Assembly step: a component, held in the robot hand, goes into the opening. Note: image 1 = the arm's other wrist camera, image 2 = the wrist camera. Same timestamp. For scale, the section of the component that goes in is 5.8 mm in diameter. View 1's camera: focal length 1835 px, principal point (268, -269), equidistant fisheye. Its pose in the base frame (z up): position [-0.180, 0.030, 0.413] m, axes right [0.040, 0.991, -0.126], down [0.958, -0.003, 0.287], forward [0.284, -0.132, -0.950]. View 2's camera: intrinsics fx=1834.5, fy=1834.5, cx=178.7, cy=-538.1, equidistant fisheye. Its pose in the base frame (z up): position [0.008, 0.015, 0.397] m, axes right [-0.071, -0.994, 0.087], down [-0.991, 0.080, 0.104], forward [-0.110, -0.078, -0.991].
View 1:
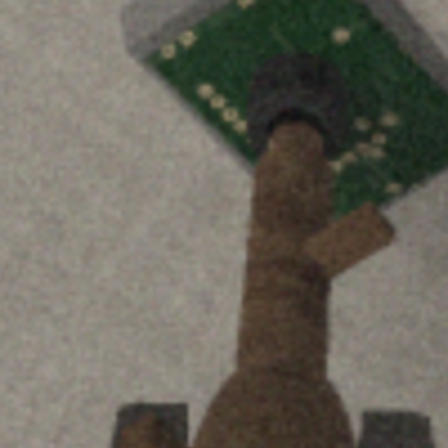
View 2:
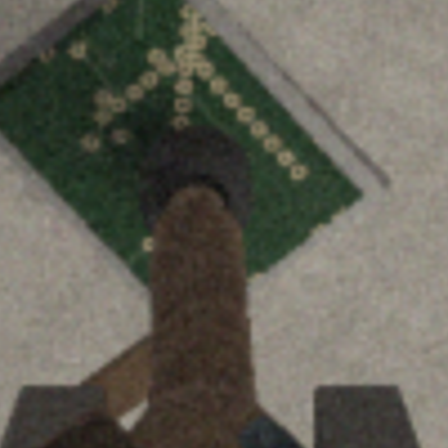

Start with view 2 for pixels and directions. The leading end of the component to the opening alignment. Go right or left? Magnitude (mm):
0 mm
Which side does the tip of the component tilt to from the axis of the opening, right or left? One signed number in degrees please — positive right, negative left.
-1
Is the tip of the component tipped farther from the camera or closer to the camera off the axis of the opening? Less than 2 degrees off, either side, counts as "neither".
closer
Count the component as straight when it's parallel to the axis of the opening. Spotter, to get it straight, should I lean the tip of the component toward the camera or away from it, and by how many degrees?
Away from the camera, 3°
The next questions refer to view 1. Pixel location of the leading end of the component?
(296, 143)
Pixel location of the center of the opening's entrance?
(296, 132)
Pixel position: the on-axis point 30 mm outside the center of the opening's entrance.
(292, 315)
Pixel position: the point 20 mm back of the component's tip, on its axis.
(288, 253)
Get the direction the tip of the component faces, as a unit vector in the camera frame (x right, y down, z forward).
[0.05, -0.36, 0.93]
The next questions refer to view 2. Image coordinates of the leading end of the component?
(195, 211)
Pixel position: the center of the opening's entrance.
(196, 203)
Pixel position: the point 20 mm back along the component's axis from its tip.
(199, 307)
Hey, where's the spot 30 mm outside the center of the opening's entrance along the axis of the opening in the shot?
(193, 337)
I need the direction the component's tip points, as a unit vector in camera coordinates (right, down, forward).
[-0.01, -0.03, 1.00]
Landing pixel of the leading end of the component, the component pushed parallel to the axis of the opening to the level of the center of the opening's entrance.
(196, 203)
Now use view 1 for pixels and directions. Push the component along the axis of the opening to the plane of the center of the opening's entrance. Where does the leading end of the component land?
(296, 132)
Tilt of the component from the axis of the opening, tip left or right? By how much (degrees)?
1 degree right
